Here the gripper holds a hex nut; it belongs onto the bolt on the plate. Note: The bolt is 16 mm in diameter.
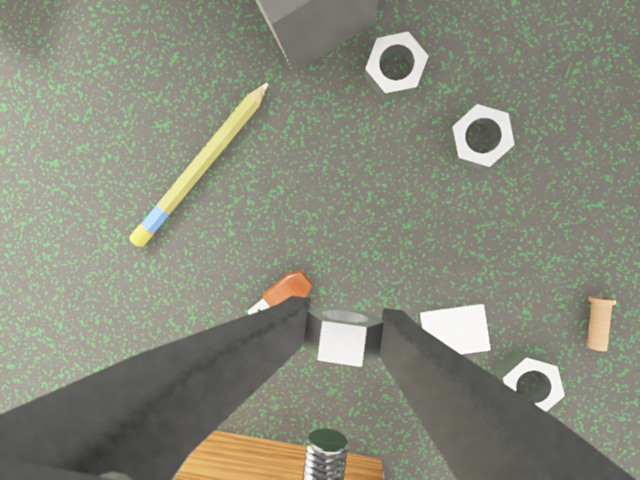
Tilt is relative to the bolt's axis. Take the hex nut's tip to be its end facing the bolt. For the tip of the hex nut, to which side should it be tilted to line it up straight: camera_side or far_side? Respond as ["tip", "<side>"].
["tip", "far_side"]

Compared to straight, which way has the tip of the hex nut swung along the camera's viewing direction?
Toward the camera

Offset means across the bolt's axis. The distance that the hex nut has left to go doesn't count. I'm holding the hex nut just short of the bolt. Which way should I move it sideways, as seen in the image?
Left.

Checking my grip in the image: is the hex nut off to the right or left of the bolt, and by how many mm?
Right, 0.7 mm

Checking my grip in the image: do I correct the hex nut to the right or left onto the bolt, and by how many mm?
Left, 0.7 mm
